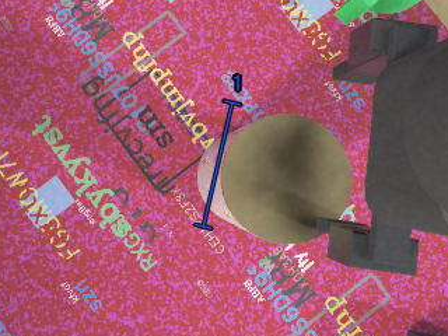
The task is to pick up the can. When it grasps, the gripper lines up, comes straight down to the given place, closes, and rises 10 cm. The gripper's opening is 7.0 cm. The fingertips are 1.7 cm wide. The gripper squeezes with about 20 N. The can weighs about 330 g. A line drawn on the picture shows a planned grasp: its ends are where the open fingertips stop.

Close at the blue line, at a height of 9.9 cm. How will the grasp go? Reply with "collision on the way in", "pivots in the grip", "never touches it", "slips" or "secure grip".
slips
